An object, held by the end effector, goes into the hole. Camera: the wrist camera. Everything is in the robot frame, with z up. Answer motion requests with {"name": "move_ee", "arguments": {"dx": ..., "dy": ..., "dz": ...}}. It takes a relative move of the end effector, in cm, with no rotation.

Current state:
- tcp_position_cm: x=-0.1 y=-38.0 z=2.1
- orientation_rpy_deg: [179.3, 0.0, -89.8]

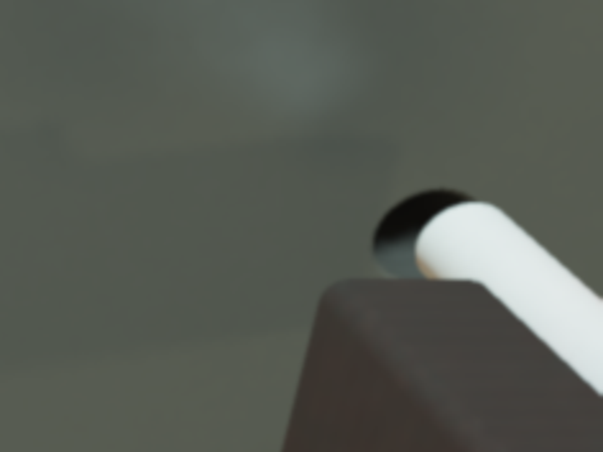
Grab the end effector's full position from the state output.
x=-0.1 y=-38.0 z=2.1

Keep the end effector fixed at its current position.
{"name": "move_ee", "arguments": {"dx": 0.0, "dy": 0.0, "dz": 0.0}}
